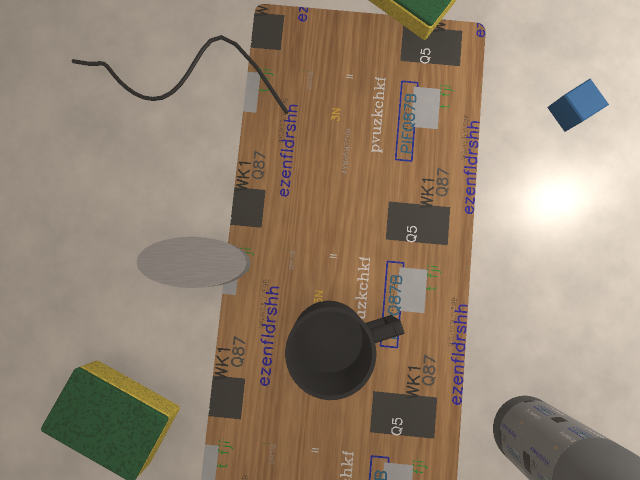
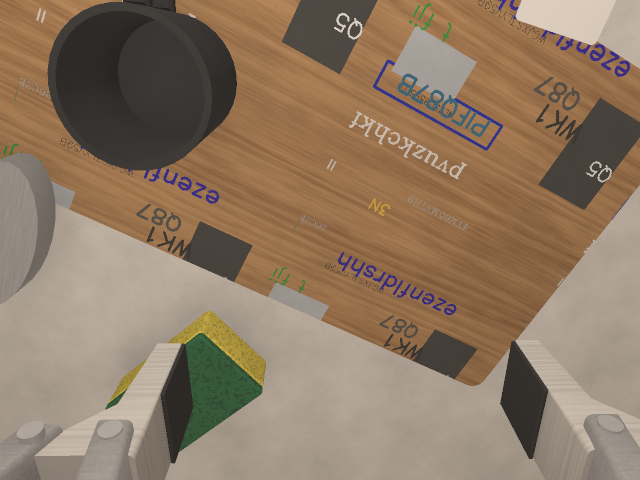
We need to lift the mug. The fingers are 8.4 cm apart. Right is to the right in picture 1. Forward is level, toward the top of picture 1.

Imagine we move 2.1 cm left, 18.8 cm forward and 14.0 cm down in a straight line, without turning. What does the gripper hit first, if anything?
The mug
